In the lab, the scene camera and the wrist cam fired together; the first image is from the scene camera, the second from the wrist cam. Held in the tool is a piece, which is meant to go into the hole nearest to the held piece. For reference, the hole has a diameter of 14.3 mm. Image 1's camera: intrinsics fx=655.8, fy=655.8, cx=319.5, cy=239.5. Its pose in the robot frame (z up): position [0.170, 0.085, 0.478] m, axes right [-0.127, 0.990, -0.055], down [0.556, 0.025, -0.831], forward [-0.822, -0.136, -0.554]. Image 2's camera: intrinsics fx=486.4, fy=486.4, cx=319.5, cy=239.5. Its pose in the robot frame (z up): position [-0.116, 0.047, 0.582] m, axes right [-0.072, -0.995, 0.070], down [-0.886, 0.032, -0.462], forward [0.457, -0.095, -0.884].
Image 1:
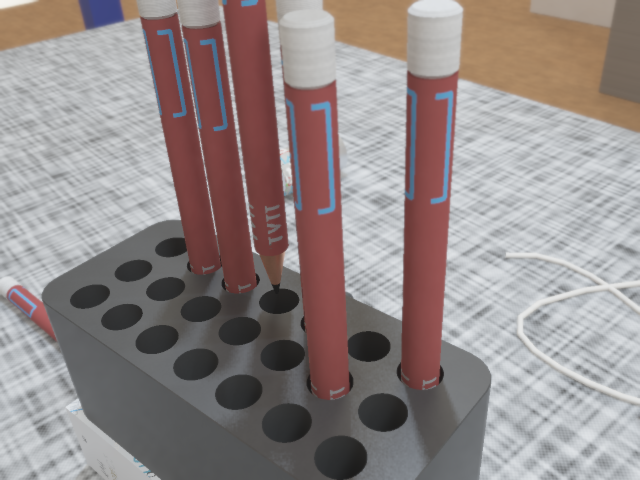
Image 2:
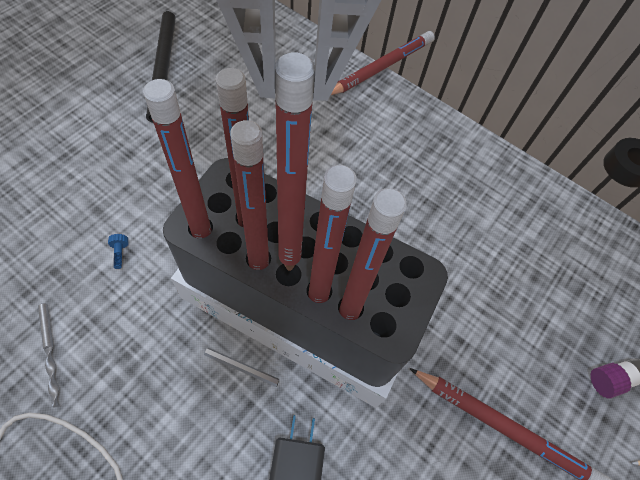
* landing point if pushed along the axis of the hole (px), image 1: [277, 301]
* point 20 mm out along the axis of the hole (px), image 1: [273, 254]
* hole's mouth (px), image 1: [279, 300]
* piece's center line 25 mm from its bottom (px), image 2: [290, 251]
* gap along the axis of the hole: 3.7 mm
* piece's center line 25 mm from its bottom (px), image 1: [270, 233]
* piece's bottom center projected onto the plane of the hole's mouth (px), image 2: [289, 274]
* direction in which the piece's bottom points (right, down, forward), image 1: [0.05, 0.83, 0.56]
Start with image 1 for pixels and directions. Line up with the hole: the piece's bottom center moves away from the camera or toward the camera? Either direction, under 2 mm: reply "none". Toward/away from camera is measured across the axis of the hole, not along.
none
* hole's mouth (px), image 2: [288, 274]
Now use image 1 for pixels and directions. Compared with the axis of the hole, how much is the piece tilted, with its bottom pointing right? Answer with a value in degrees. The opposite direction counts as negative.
0
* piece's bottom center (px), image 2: [289, 271]
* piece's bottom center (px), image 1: [276, 292]
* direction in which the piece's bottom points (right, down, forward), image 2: [-0.07, 0.47, 0.88]
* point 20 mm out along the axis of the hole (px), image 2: [289, 258]
